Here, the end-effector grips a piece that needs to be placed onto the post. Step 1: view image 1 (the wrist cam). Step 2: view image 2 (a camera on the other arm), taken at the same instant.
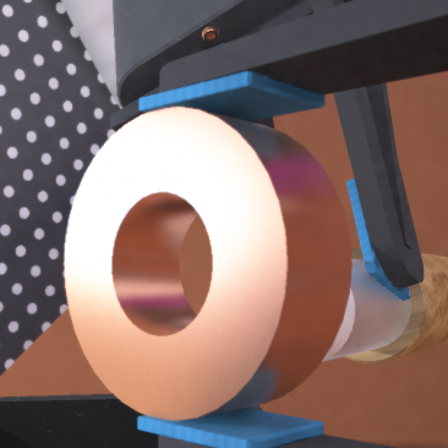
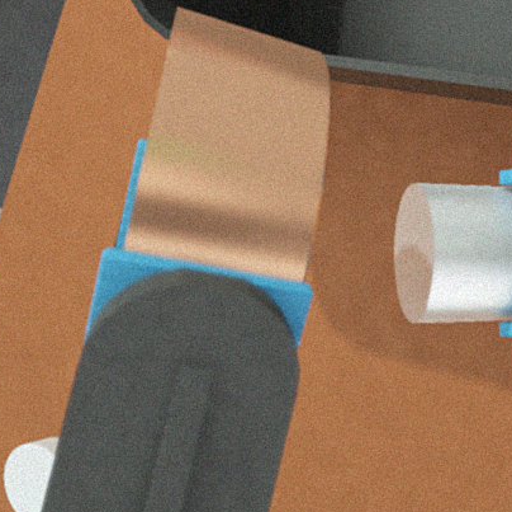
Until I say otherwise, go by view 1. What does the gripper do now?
Swing the piece's back end 12° to the near side, pivoting on its leading end. Move the piece 9 mm toward the bottom of the picture and 5 mm to the near side. Then guide it straight on.
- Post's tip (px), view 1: [301, 309]
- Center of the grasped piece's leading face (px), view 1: [226, 264]
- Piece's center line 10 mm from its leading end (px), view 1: [190, 264]
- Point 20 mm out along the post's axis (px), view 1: [258, 312]
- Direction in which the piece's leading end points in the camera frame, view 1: [0.73, 0.00, 0.68]
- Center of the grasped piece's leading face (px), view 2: [274, 238]
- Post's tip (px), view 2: [412, 253]
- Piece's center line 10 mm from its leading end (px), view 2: [199, 223]
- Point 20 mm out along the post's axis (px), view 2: [288, 252]
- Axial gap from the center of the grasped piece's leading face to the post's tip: 23 mm
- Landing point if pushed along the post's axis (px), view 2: [431, 240]
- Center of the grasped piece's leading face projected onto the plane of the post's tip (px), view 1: [278, 267]
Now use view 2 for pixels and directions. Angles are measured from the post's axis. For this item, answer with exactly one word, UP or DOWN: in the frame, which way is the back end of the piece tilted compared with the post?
UP
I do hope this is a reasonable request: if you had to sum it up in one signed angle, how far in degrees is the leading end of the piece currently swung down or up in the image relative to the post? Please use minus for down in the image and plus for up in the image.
-11°
